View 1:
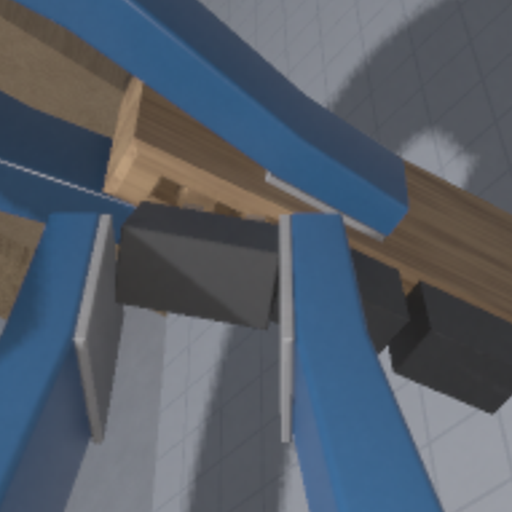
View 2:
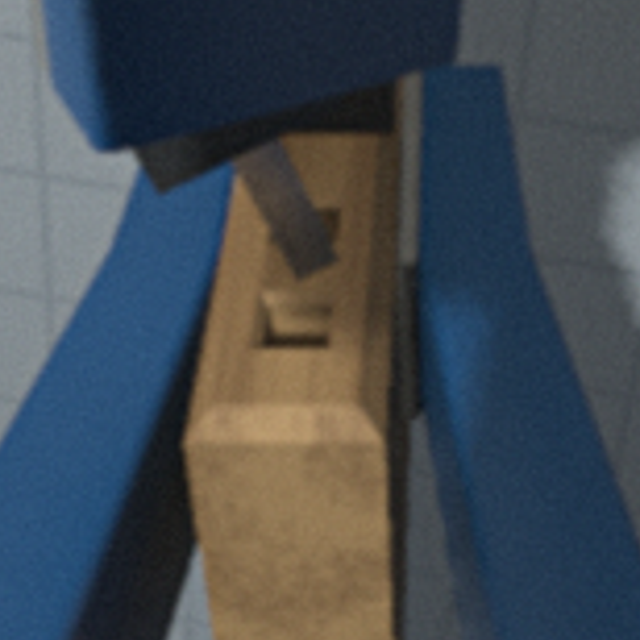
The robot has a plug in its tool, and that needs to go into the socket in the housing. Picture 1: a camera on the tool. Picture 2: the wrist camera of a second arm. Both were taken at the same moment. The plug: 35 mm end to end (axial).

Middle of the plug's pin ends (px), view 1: [224, 218]
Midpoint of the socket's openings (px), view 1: [196, 207]
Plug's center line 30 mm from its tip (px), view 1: [200, 268]
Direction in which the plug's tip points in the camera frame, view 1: [0.08, -0.31, 0.95]
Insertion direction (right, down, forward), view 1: [-0.03, -0.61, 0.79]
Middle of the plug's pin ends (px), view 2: [285, 201]
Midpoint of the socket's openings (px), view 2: [303, 267]
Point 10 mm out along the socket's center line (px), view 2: [295, 160]
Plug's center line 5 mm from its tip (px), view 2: [265, 162]
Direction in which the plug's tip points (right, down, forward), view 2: [0.23, 0.62, 0.75]
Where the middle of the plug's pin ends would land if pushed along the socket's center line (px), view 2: [287, 226]
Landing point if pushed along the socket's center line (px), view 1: [224, 211]
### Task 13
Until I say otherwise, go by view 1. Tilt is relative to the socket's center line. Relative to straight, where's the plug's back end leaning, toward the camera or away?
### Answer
It's leaning toward the camera.
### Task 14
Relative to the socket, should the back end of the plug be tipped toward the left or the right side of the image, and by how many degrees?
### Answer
Toward the right side, 7.5 degrees
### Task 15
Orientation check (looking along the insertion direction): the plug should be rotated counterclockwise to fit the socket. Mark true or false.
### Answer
False
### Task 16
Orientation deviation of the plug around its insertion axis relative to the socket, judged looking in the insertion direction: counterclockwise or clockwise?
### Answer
counterclockwise
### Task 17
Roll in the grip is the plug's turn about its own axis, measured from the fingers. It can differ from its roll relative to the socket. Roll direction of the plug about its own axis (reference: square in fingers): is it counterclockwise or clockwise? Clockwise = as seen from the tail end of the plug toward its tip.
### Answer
Clockwise
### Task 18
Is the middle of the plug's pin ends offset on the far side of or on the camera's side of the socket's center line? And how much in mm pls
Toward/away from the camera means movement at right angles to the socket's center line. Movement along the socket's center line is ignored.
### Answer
Far side, 1 mm
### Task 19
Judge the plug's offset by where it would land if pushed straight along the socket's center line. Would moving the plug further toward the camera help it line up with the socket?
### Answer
Yes
